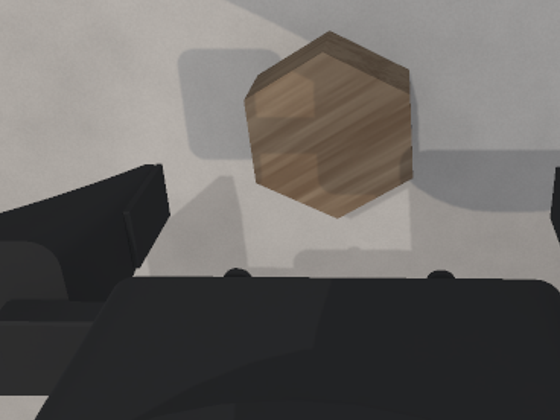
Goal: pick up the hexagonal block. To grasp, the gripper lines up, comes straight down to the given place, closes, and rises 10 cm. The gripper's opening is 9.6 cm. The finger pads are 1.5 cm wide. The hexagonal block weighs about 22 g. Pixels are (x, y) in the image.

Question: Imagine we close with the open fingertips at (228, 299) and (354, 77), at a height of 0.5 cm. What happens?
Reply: A finger hits the hexagonal block on the way in.
